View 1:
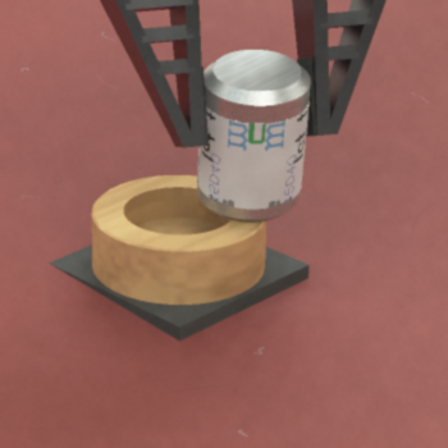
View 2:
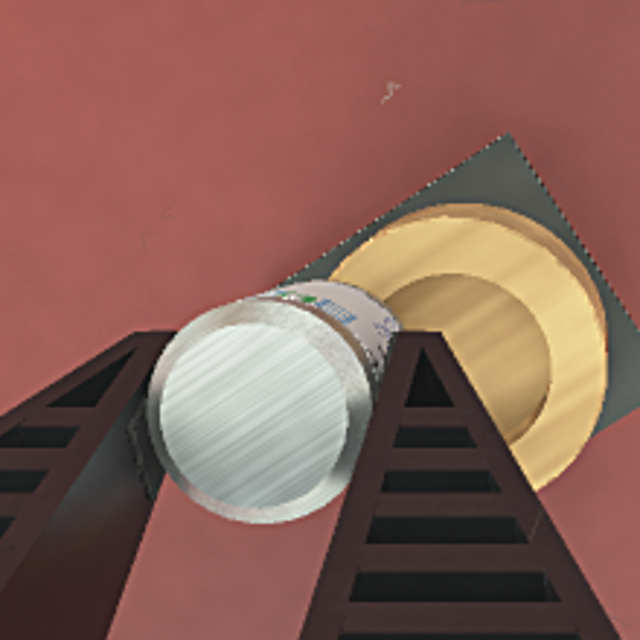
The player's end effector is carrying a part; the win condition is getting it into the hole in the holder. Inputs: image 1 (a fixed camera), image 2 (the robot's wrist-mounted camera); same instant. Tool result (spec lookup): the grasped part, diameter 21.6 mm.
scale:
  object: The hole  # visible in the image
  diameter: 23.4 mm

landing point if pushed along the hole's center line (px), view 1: (247, 205)
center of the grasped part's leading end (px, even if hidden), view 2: (329, 368)
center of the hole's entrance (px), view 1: (178, 210)
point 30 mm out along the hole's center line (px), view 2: (412, 453)
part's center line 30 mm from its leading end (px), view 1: (256, 73)
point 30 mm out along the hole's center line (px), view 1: (181, 76)
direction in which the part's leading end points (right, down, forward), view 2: [0.00, -0.08, 1.00]
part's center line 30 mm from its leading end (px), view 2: (256, 415)
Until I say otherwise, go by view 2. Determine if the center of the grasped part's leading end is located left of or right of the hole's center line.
left
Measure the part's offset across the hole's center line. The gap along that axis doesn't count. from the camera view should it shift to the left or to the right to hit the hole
to the right
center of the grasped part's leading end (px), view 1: (247, 199)
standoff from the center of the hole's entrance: 1.3 mm
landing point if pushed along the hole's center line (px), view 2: (332, 366)
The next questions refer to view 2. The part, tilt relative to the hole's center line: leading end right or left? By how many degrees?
0°
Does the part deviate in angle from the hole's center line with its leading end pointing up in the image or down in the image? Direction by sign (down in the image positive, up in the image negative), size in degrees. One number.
+7
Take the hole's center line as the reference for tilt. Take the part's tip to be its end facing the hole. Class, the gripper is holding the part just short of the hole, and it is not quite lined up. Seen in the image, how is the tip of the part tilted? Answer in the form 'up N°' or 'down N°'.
down 7°
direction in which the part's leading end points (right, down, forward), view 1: [0.03, 0.81, 0.58]
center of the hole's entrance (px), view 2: (454, 369)
